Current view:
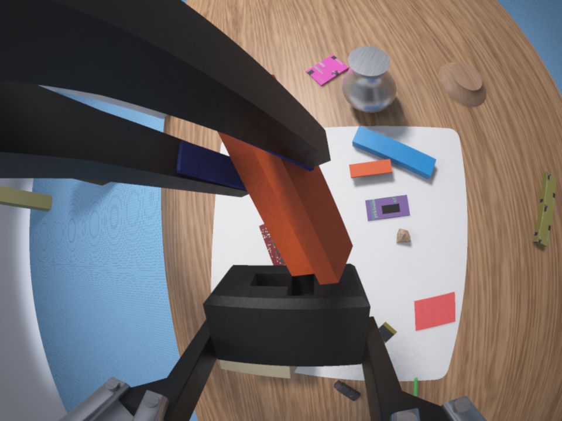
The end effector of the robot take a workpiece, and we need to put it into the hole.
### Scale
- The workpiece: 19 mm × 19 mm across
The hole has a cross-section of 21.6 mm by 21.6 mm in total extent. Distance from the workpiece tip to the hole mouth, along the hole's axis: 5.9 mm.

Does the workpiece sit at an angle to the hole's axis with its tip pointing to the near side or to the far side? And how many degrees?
far side, 5°
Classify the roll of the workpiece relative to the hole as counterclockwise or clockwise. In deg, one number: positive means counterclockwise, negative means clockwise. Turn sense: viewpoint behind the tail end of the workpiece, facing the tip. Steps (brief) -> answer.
Across its tip, its midline runs from [296, 269] to [346, 262]
Matched to the hole, that would run from [293, 276] to [347, 255]
So it's rolled about 24° clockwise
Answer: -24
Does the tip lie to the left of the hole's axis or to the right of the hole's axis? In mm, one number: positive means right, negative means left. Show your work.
Tip at [320, 266], hole at [282, 279]
Gap along the axis ≈ 5.9 mm
Pushed straight in, it lands at [320, 282]
Its miss has a component of 37.2 px right
Scale that way ≈ 2.93 px/mm
Offset = 37.2 / 2.93 = 12.7 mm
Answer: 12.7
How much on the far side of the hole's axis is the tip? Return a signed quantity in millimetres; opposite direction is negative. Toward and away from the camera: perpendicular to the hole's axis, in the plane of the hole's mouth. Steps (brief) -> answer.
Tip at [320, 266], hole at [282, 279]
Gap along the axis ≈ 5.9 mm
Pushed straight in, it lands at [320, 282]
Its miss has a component of 4.3 px to the near side
Scale that way ≈ 1.36 px/mm
Offset = 4.3 / 1.36 = 3.2 mm
Answer: -3.2
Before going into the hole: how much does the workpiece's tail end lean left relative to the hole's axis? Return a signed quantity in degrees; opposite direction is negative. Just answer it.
22
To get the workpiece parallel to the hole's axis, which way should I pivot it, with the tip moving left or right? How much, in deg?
left, 22°
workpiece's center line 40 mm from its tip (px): [264, 152]
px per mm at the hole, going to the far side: 1.3
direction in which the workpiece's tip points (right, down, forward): [0.43, 0.87, 0.22]
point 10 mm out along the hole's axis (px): [281, 253]
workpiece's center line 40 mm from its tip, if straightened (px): [316, 140]
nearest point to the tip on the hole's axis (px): [281, 264]
